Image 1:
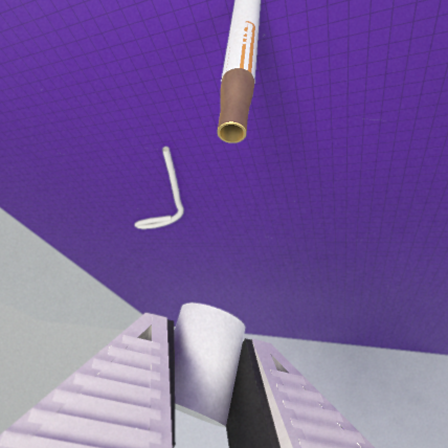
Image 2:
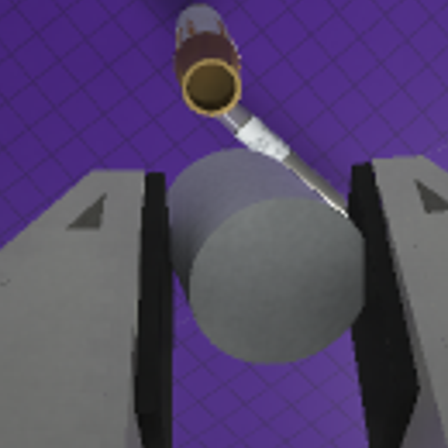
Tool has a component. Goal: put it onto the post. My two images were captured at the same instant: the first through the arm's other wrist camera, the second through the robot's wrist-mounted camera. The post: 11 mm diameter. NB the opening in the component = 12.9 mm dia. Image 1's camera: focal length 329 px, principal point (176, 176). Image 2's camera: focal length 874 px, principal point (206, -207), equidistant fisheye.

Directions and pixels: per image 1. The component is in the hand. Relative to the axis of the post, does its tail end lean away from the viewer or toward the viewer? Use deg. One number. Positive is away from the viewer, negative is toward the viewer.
-2.0
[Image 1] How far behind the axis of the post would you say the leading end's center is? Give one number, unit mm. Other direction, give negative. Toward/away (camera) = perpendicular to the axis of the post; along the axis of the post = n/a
-3.1
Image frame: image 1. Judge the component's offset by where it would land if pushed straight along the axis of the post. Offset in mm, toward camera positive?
3.1 mm
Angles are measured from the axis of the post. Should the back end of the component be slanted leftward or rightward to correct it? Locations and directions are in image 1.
It should be slanted rightward.
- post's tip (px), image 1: (231, 133)
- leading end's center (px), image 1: (212, 317)
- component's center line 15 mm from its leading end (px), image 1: (195, 384)
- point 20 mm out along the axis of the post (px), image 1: (226, 174)
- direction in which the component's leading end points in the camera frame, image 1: [0.32, -0.74, 0.59]
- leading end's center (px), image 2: (234, 218)
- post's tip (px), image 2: (211, 87)
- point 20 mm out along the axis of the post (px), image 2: (215, 108)
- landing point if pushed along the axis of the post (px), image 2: (213, 104)
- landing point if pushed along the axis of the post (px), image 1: (234, 127)
